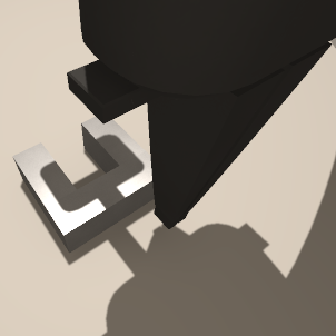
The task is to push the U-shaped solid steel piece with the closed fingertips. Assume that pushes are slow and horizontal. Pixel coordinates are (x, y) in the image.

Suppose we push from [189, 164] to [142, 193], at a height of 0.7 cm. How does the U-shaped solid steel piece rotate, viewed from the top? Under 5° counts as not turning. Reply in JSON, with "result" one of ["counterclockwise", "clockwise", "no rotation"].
{"result": "clockwise"}
